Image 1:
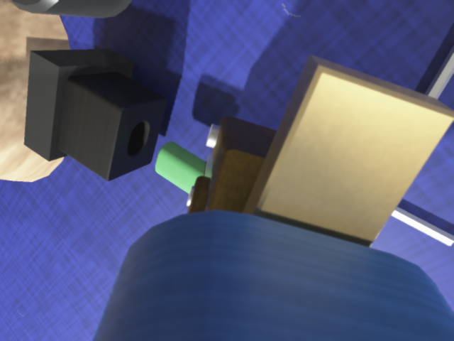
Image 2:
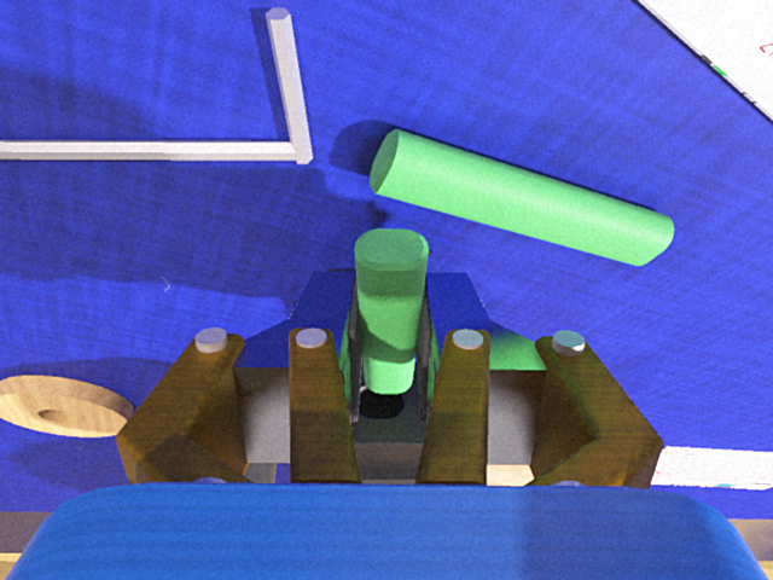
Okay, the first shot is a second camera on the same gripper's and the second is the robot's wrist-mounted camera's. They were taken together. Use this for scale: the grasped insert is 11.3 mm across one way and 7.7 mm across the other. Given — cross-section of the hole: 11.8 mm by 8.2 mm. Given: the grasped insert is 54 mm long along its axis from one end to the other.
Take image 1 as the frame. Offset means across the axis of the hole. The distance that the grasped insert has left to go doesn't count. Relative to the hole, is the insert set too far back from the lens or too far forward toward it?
Too far back from the lens, 3.0 mm.
